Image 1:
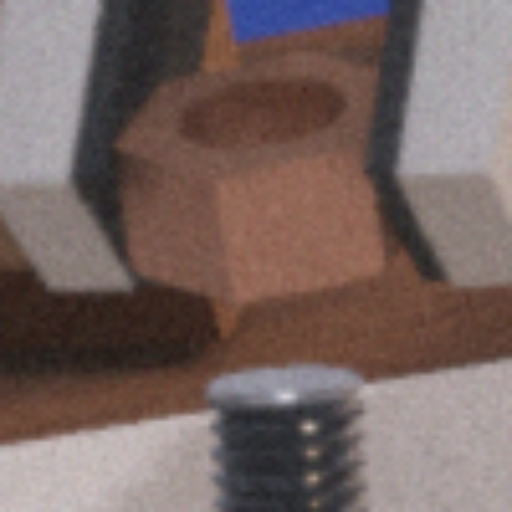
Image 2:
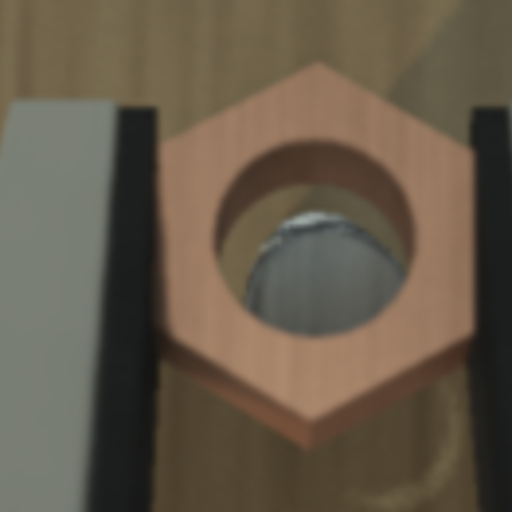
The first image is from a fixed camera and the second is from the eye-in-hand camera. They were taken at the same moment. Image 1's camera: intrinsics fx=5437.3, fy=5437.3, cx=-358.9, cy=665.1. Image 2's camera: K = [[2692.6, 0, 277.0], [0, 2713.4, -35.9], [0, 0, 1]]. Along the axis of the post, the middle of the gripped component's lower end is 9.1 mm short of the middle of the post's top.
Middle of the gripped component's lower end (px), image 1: [281, 241]
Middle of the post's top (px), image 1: [284, 380]
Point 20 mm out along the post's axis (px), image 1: [266, 57]
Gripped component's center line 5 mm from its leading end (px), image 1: [269, 166]
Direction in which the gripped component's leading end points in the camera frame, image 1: [0.19, 0.86, 0.46]
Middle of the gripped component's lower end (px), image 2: [312, 277]
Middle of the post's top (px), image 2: [329, 314]
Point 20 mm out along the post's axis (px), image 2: [337, 340]
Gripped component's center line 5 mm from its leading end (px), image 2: [314, 254]
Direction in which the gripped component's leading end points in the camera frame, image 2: [0.00, 0.35, 0.94]
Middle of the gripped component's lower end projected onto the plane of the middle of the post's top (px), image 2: [310, 270]
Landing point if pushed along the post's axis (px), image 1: [289, 388]

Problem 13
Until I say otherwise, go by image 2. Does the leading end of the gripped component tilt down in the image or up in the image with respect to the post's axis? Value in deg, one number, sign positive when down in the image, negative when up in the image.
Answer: 17

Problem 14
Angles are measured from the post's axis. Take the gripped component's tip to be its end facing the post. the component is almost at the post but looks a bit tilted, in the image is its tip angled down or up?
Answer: its tip is angled down.

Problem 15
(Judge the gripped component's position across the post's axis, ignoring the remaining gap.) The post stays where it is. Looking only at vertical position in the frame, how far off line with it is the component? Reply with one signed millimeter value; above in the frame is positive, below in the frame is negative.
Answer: +2.5 mm
